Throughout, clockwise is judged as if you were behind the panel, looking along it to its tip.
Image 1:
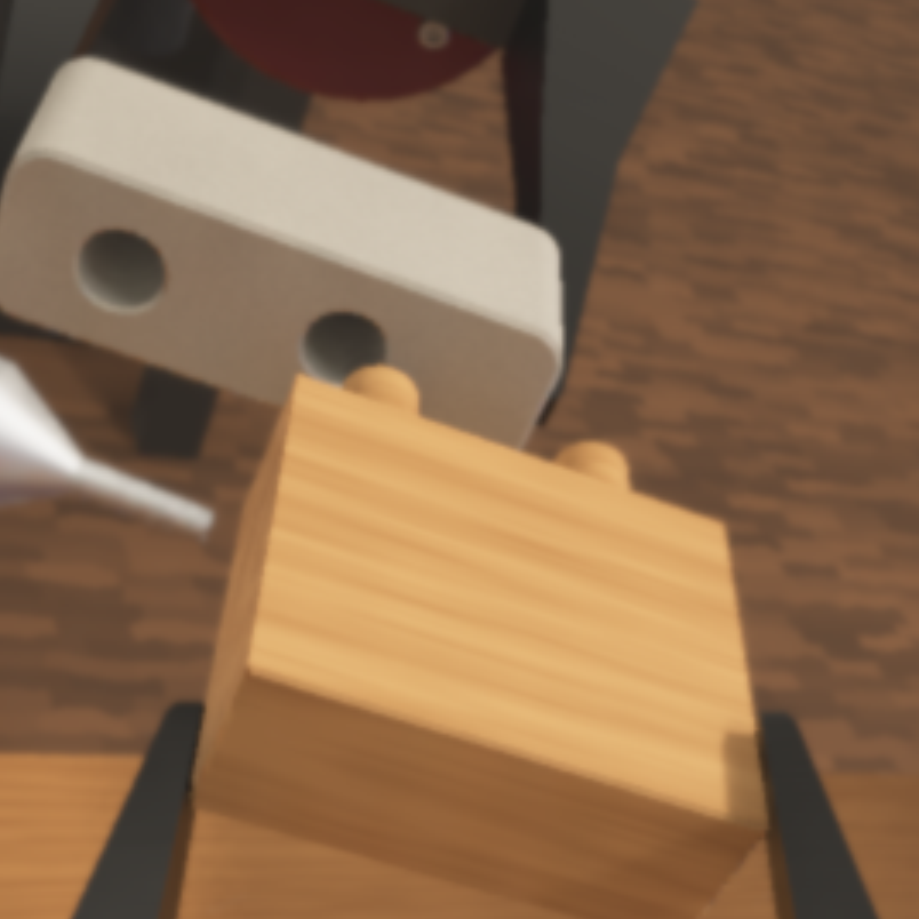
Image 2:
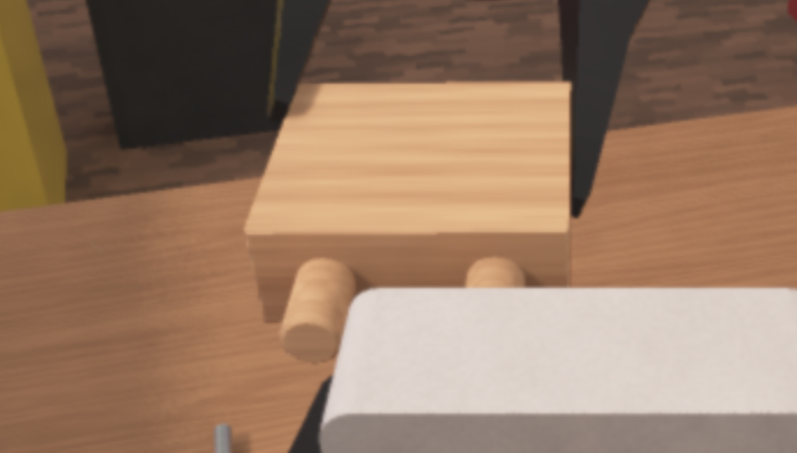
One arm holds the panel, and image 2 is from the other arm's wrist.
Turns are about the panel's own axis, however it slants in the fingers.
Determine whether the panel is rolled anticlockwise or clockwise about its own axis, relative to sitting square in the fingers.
Clockwise
